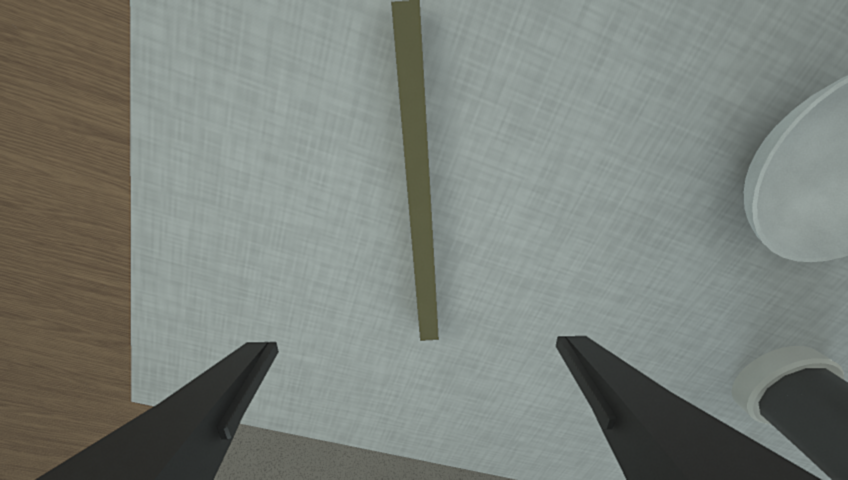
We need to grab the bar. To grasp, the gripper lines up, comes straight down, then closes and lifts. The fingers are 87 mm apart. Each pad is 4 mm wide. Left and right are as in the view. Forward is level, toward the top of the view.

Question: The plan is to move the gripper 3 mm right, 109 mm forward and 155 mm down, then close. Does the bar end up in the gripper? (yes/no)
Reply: yes

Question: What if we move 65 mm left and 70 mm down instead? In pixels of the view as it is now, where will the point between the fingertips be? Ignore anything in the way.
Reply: (291, 251)

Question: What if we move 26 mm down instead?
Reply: (417, 297)
